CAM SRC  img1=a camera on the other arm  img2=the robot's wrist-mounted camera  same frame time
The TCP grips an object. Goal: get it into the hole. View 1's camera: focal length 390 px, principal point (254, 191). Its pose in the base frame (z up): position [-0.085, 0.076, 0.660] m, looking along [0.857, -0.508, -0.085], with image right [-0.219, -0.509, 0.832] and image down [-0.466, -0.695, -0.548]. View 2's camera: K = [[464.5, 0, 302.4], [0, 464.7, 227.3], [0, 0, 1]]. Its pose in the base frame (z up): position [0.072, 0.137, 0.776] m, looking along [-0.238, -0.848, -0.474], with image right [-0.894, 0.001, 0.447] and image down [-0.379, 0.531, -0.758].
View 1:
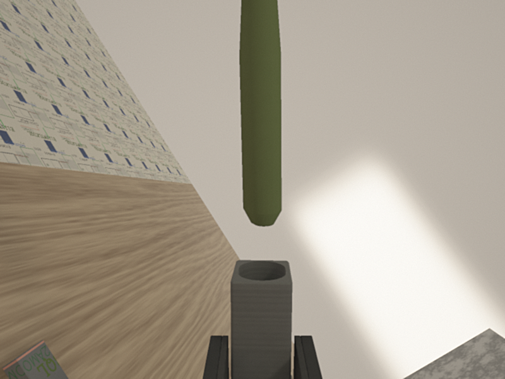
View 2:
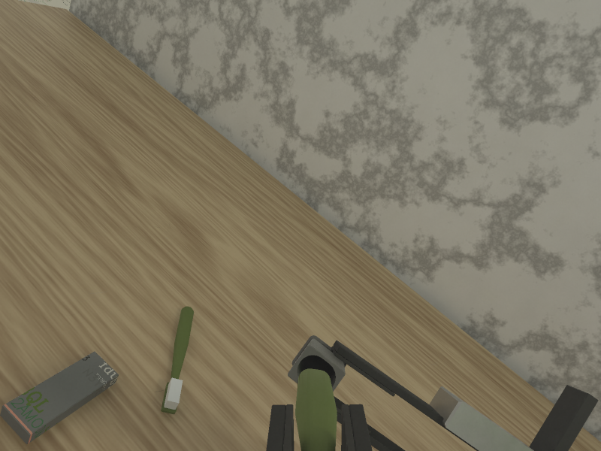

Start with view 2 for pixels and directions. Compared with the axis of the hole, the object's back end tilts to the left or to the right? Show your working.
Leading end at (314, 378)
50 mm back along its center line: (316, 419)
If it were straight, that would be at (306, 407)
The difference has a component of 10.2 px to the right
At about 3.54 px/mm, that's 10.2 / 3.54 = 2.9 mm
Its back end leans asin(2.9 / 50) = 3° that way, so its leading end points to the left
=> right

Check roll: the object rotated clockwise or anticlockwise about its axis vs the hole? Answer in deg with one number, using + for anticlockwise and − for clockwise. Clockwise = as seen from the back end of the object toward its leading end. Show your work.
Across its leading end, its midline runs from (304, 377) to (323, 380)
Matched to the hole, that would run from (306, 372) to (321, 384)
So it's rolled about 29° anticlockwise
=> 29

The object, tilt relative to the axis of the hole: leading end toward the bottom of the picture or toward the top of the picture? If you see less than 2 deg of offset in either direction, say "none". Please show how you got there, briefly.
Leading end at (314, 378)
50 mm back along its center line: (316, 419)
If it were straight, that would be at (306, 407)
The difference has a component of 12.4 px toward the bottom of the picture
At about 3.72 px/mm, that's 12.4 / 3.72 = 3.3 mm
Its back end leans asin(3.3 / 50) = 4° that way, so its leading end points toward the top of the picture
=> up
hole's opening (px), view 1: (262, 270)
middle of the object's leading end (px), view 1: (262, 222)
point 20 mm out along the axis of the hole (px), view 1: (262, 199)
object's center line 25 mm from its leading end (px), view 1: (260, 131)
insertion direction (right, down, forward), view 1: [0.00, 0.99, 0.12]
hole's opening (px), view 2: (316, 374)
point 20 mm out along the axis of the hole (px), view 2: (314, 382)
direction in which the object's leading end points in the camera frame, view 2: [0.01, 0.09, 1.00]
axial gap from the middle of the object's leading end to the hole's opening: 13.4 mm
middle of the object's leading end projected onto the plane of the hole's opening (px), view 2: (315, 373)
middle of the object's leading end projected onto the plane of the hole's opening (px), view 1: (262, 269)
